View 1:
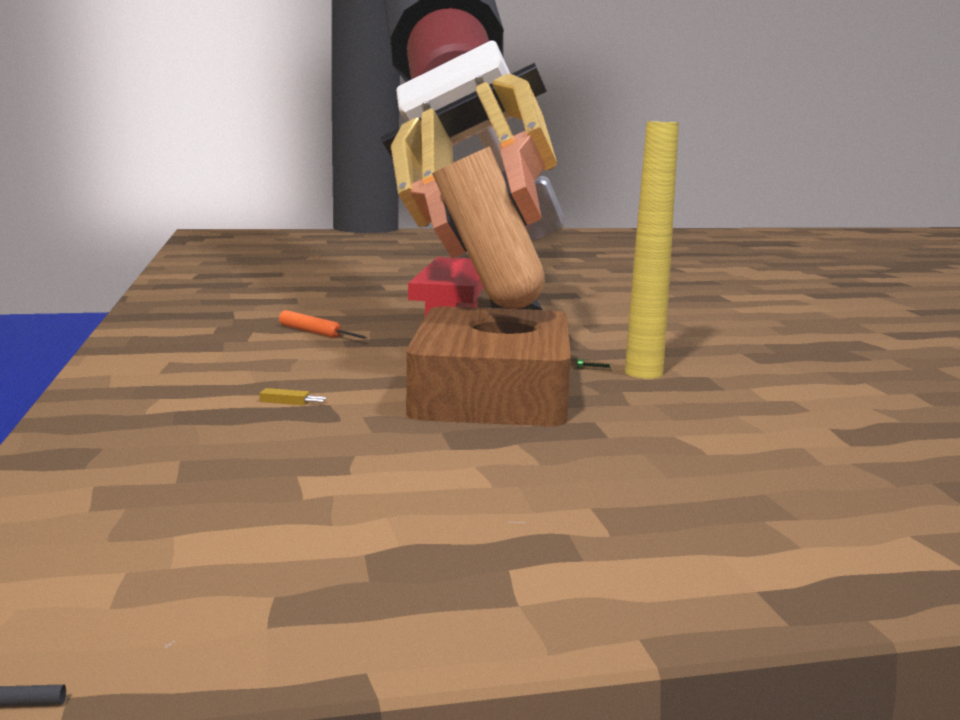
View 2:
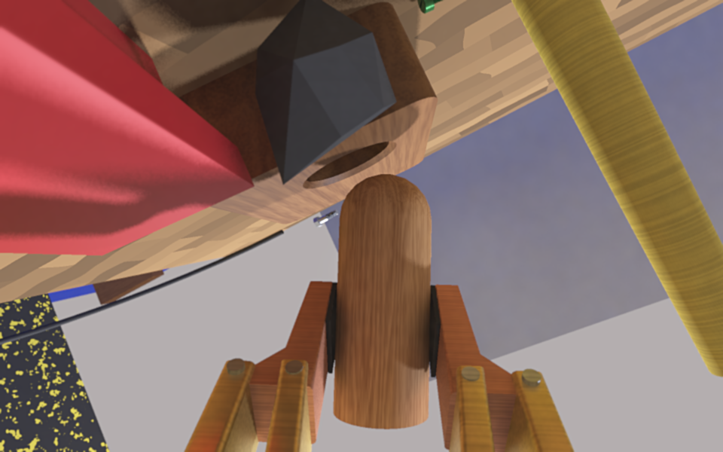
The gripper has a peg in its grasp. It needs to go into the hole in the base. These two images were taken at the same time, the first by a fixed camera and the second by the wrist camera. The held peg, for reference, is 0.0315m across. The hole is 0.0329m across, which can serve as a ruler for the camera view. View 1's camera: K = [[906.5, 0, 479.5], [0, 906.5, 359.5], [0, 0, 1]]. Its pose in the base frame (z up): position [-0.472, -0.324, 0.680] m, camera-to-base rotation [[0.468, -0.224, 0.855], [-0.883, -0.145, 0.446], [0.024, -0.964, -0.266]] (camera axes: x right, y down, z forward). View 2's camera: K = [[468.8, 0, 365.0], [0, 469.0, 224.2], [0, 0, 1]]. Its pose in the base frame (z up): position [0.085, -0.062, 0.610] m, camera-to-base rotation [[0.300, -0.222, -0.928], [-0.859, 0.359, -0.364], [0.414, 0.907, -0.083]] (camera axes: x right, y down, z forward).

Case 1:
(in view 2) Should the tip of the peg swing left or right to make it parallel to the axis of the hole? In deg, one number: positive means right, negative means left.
-26
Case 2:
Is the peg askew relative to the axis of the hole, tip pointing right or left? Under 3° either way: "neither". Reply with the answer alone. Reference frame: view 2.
Right
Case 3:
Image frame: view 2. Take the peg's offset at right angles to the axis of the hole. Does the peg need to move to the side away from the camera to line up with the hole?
Yes
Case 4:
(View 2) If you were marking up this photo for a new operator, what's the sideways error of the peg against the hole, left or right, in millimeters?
Right, 10 mm
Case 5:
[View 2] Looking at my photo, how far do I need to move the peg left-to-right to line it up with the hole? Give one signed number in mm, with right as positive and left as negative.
-10 mm
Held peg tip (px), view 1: [525, 305]
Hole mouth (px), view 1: [504, 325]
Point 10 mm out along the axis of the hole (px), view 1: [505, 305]
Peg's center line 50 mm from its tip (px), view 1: [485, 215]
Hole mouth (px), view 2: [350, 166]
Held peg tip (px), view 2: [386, 175]
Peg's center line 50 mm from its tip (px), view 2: [382, 322]
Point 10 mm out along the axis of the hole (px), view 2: [361, 191]
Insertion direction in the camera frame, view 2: [-0.41, -0.91, 0.08]
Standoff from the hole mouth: 10 mm
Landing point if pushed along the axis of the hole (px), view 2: [374, 151]
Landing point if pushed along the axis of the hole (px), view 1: [525, 323]
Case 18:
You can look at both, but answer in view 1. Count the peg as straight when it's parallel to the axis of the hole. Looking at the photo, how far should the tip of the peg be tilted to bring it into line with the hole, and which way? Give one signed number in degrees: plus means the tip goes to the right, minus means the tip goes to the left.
-26°
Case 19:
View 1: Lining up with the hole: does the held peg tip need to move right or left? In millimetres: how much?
Left, 10 mm
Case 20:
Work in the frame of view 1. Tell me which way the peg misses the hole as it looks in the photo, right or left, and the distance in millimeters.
Right, 10 millimeters
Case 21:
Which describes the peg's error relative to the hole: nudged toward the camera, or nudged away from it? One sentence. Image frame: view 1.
It's nudged away from the camera.
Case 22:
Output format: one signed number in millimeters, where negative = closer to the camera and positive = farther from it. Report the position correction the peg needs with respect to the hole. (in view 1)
-5
